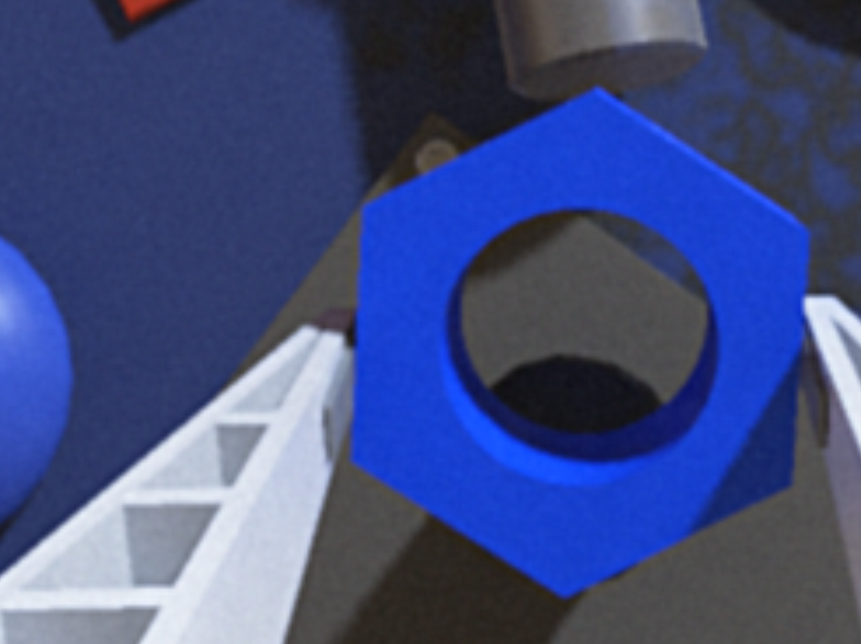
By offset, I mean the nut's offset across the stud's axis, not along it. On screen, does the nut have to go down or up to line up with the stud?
Down
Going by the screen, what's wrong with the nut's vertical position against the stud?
It's high
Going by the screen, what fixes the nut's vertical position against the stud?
Bring it lower
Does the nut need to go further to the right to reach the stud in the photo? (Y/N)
N
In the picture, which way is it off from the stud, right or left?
right
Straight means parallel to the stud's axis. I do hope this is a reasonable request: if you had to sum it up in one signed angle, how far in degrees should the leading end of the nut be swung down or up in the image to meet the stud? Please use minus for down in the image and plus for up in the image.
-13°
